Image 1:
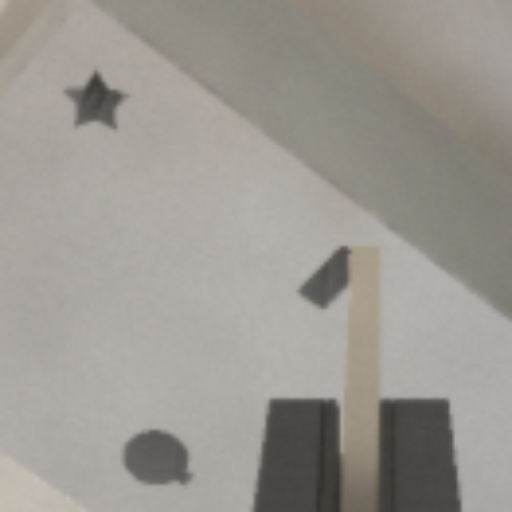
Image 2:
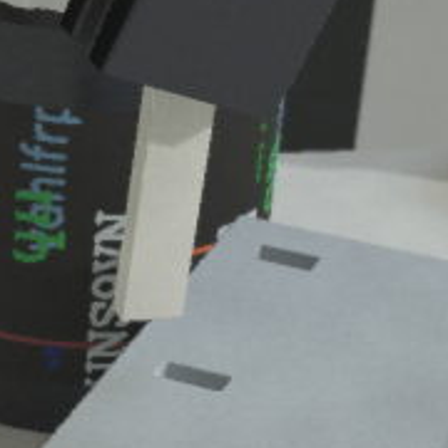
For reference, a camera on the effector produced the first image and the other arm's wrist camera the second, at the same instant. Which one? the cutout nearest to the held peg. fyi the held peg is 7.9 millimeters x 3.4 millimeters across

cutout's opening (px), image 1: (332, 278)
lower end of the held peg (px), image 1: (366, 273)
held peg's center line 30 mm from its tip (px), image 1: (361, 465)
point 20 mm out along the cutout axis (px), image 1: (325, 381)
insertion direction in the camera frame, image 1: [0.00, -0.32, 0.95]
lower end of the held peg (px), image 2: (146, 314)
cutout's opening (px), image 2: (193, 375)
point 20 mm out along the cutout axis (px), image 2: (207, 232)
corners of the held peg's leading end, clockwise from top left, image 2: (111, 309), (172, 306), (182, 319), (120, 322)
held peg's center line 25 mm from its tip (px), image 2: (174, 129)
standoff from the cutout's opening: 7 mm
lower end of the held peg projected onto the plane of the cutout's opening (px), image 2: (142, 363)
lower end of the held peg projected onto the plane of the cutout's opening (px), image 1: (367, 241)

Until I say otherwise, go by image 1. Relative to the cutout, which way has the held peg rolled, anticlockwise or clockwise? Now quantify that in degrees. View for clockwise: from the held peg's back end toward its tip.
anticlockwise, 40.9°

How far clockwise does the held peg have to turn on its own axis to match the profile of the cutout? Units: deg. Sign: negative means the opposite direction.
40.9

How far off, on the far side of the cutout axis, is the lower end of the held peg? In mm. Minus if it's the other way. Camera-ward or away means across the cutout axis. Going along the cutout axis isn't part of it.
-5

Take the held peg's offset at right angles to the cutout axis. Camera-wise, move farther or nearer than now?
Farther

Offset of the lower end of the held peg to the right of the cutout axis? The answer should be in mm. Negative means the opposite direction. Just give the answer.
4

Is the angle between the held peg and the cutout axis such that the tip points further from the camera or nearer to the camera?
nearer

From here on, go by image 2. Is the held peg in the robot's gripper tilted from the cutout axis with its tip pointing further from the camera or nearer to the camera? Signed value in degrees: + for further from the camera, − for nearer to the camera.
-1.2

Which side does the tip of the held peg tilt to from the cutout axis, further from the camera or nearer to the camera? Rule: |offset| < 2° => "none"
none
